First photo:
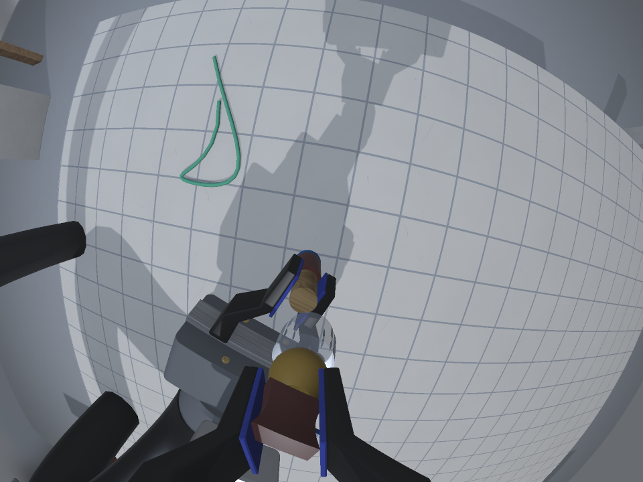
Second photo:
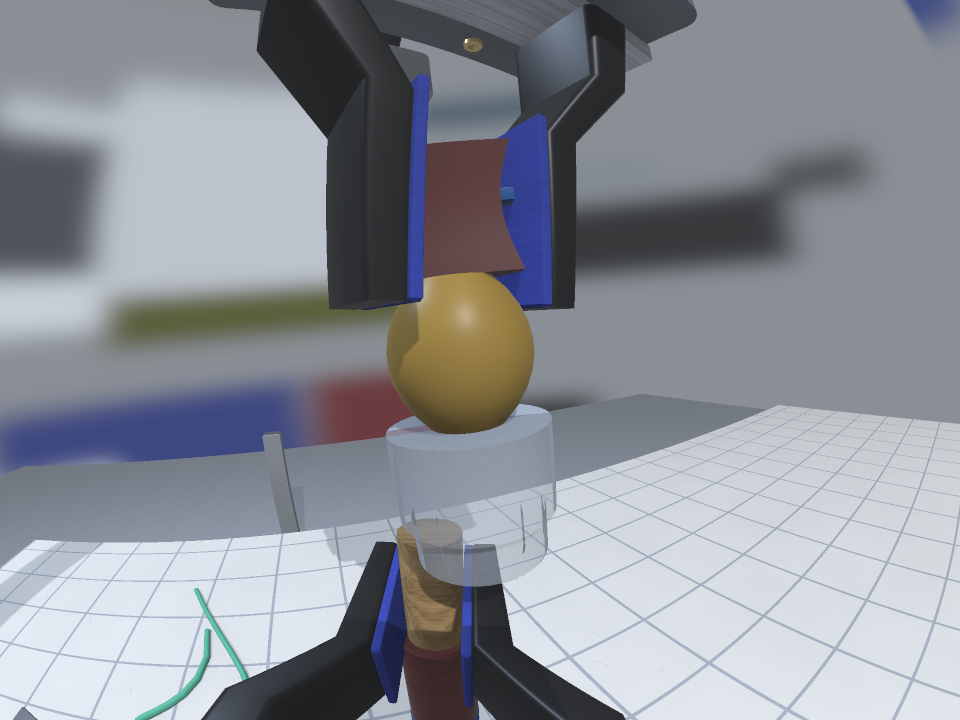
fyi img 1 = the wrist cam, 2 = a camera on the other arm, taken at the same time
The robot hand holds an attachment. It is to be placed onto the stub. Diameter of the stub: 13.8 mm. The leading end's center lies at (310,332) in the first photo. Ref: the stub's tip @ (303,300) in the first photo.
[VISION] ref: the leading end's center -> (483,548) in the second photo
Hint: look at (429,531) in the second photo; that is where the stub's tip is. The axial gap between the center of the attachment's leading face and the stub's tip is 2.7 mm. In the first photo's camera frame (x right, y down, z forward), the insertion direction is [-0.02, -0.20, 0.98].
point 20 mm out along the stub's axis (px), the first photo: (301,320)
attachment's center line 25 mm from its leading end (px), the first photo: (302,361)
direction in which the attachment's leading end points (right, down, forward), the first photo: [0.09, -0.20, 0.98]
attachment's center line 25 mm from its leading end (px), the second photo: (467,415)
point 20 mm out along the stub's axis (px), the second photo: (424,440)
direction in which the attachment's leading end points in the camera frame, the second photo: [0.10, 0.99, 0.11]
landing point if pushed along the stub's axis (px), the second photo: (483,561)
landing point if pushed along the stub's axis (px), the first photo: (310,329)
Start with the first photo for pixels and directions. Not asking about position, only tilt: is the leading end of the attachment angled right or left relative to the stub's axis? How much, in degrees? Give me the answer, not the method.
right, 6 degrees
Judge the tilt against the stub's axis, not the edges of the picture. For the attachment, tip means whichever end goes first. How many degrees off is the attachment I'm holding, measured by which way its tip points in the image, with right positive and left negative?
6°
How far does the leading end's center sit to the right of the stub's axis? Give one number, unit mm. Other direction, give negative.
4.4
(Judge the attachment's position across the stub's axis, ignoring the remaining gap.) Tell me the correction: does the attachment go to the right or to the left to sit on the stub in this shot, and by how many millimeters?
To the left, 4.4 millimeters
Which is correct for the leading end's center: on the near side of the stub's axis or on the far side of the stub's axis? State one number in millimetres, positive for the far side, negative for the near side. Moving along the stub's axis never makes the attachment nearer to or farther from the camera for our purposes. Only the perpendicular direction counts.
15.7
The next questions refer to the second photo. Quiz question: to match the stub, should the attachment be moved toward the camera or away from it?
Away from it
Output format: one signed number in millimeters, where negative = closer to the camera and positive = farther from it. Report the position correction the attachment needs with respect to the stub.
12.7
